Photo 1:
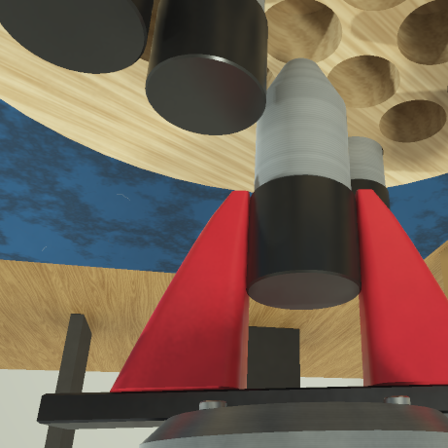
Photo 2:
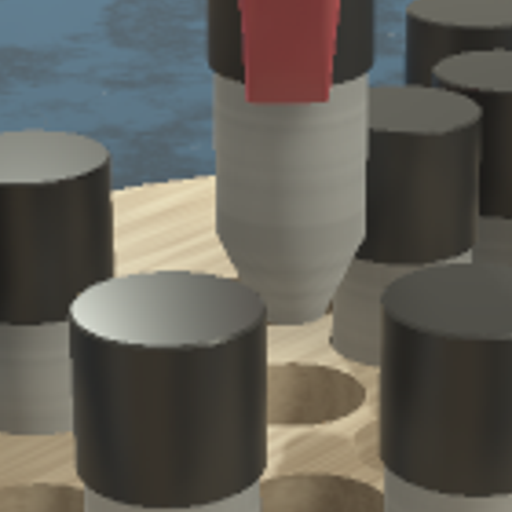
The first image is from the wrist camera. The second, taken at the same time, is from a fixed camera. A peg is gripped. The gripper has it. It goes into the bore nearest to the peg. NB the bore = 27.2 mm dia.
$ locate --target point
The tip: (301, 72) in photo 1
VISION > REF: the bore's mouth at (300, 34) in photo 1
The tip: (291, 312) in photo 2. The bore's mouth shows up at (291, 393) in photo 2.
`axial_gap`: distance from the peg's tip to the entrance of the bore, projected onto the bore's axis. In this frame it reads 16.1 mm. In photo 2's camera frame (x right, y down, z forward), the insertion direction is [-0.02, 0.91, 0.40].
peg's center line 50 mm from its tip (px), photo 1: (303, 215)
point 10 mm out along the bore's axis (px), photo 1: (300, 57)
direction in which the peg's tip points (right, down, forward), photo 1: [-0.03, -0.90, 0.44]
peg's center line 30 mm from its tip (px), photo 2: (290, 153)
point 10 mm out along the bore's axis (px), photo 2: (291, 343)
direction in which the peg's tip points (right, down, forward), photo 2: [-0.02, 0.91, 0.40]
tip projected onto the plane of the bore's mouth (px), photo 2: (291, 394)
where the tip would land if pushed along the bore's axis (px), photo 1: (300, 34)
